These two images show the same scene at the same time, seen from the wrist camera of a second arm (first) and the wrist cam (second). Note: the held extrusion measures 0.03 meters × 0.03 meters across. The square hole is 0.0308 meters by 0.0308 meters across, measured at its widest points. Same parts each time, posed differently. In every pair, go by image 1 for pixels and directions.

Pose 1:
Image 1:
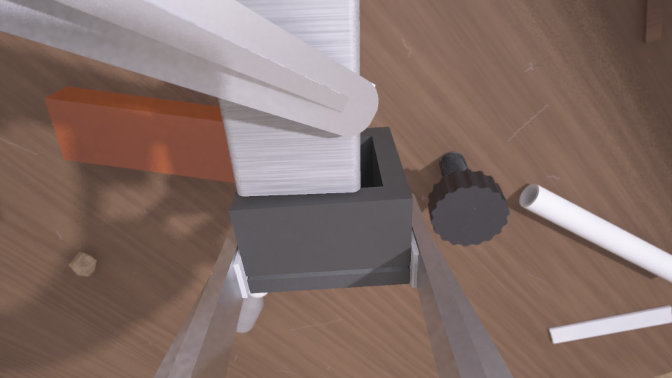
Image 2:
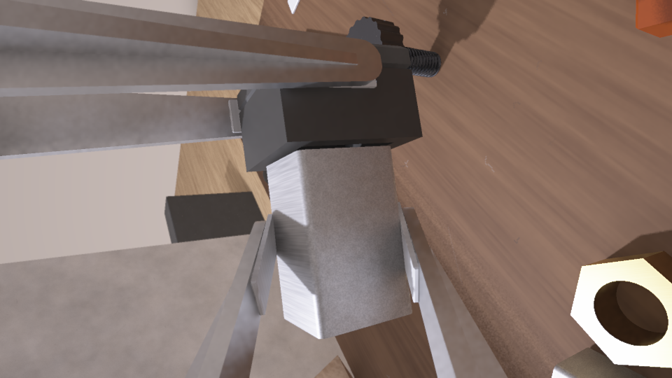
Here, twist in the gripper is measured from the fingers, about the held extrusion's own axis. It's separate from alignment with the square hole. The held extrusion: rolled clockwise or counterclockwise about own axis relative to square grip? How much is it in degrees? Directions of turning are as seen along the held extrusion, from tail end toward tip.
29° clockwise
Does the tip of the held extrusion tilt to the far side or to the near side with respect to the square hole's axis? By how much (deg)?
0°
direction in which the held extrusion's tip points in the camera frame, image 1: [0.04, 0.85, 0.53]

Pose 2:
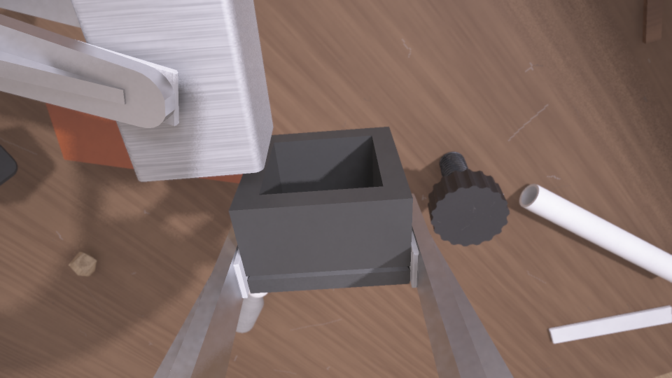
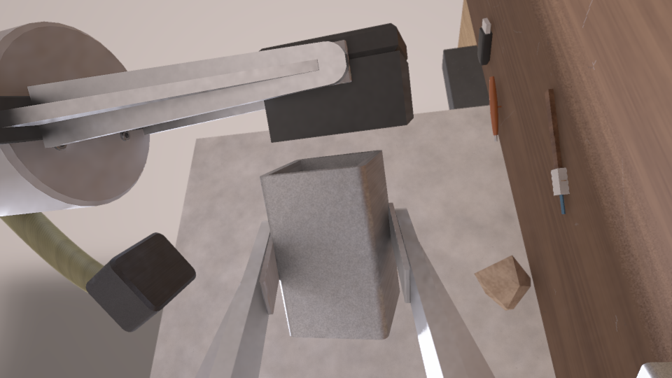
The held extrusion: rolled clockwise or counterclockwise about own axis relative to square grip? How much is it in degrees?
15° counterclockwise
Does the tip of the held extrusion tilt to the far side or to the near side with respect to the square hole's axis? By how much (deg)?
0°
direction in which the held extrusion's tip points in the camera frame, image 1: [0.06, 0.85, 0.52]
